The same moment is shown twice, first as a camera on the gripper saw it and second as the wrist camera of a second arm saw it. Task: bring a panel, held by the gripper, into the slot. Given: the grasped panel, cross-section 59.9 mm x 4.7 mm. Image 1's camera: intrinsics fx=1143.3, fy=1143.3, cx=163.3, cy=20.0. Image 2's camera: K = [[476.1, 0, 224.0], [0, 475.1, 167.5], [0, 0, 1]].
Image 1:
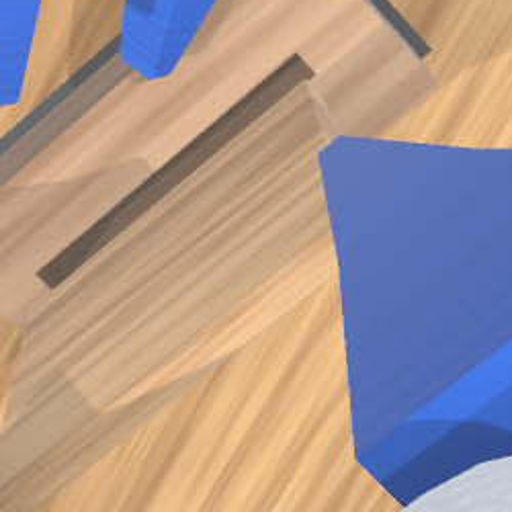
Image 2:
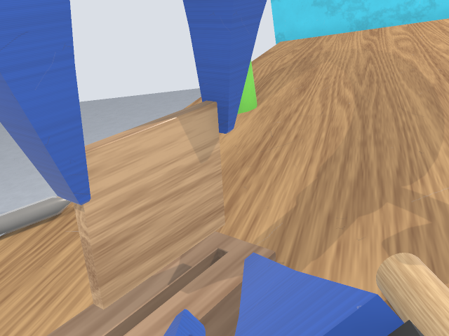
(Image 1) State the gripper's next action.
It's lined up and straight, so push it straight in.
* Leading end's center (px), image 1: (172, 207)
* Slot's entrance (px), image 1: (172, 177)
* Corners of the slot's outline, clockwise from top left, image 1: (36, 274), (296, 53), (316, 75), (56, 293)
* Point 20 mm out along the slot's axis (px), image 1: (173, 227)
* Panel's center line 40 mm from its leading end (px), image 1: (172, 340)
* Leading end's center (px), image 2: (167, 259)
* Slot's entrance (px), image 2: (171, 289)
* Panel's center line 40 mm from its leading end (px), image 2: (154, 151)
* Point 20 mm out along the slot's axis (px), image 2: (164, 241)
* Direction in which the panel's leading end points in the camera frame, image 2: [0.06, 0.92, 0.38]
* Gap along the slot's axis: 12.8 mm
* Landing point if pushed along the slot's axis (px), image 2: (171, 290)
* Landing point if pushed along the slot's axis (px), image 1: (172, 176)
